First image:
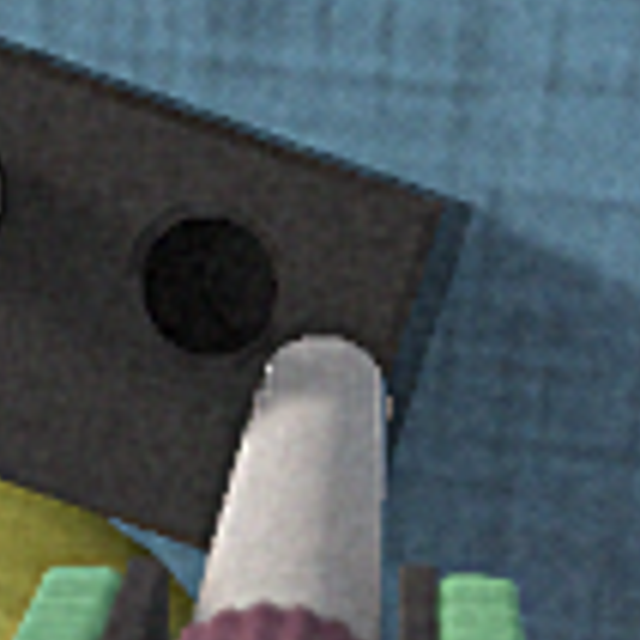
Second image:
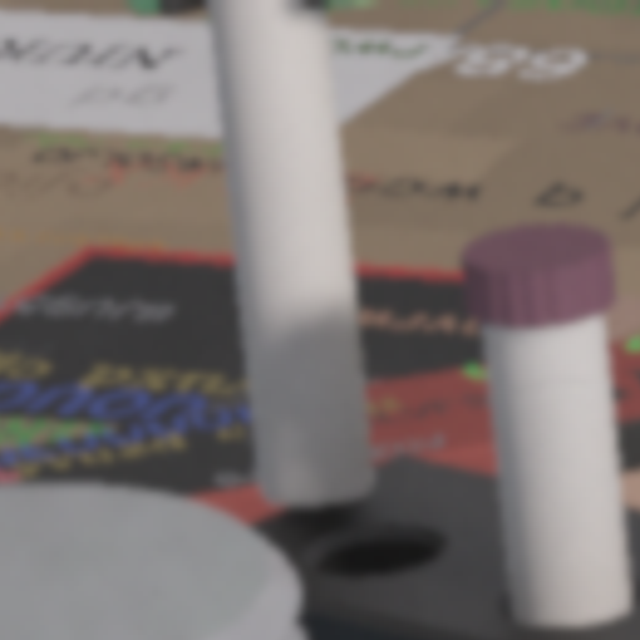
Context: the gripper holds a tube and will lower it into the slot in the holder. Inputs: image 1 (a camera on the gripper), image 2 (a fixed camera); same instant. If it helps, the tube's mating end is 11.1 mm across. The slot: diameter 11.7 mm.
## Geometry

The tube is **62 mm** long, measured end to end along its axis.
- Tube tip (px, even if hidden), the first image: (323, 398)
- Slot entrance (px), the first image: (206, 287)
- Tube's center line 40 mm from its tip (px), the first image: (292, 594)
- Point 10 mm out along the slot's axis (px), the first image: (179, 293)
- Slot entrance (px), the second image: (375, 549)
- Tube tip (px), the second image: (318, 496)
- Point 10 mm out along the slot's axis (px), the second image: (364, 451)
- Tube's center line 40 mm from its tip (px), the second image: (274, 82)
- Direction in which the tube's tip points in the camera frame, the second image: [0.08, 0.96, 0.25]
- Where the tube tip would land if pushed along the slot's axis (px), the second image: (319, 509)
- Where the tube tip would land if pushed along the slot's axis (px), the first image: (325, 396)

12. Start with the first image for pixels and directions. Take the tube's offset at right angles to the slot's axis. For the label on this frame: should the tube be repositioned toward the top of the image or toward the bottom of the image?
Top

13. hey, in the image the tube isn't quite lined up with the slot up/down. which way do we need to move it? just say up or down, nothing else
up

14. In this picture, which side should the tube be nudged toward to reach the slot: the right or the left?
It should be nudged toward the left.

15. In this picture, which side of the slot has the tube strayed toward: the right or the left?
It has strayed toward the right.

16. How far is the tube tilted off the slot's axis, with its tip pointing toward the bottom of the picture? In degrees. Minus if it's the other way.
-11.1

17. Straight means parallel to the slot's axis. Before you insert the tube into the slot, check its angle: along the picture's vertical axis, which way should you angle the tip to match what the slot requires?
Down

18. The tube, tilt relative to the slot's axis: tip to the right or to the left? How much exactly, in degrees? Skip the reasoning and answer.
Left, 4.9 degrees
